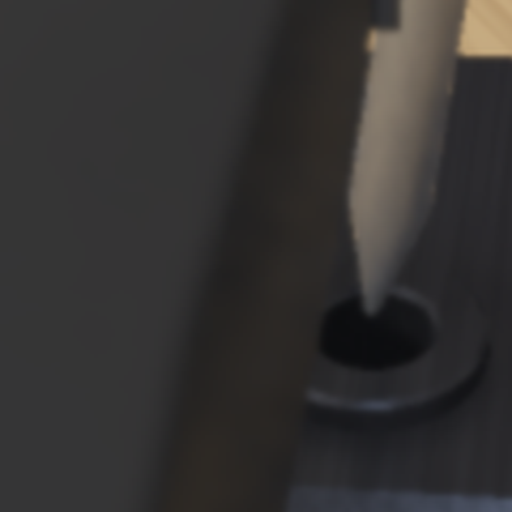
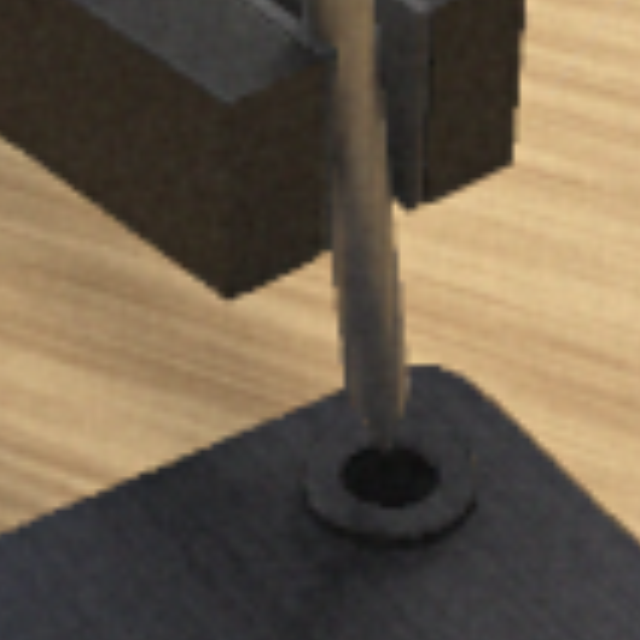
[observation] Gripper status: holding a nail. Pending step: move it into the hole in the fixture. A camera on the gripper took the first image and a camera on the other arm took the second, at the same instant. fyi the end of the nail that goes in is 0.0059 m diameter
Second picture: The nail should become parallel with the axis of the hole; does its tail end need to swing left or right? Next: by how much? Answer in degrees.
Right, 6°

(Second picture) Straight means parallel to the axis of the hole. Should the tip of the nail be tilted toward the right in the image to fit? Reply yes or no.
no

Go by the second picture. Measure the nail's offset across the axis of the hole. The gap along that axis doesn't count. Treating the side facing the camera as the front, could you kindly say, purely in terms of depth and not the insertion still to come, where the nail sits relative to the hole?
Behind it

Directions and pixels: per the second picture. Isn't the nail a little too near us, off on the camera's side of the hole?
No

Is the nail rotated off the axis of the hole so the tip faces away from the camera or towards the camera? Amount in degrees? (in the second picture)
Away, 7°
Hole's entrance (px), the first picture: (374, 325)
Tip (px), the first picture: (372, 310)
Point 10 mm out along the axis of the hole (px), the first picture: (373, 204)
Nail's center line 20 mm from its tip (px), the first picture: (414, 61)
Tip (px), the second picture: (384, 449)
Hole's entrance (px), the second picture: (389, 472)
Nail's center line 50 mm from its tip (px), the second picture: (344, 69)
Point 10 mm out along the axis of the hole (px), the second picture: (394, 395)
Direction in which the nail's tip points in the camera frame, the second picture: [0.19, 0.64, 0.75]
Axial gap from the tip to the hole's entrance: 2.1 mm
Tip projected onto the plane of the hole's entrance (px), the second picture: (383, 465)
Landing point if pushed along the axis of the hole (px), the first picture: (372, 335)

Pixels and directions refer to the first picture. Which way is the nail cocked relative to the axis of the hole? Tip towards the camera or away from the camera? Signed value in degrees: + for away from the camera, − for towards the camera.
0

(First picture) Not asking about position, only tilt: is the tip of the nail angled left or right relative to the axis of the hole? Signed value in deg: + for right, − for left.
-9

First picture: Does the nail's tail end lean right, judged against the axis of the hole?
Yes
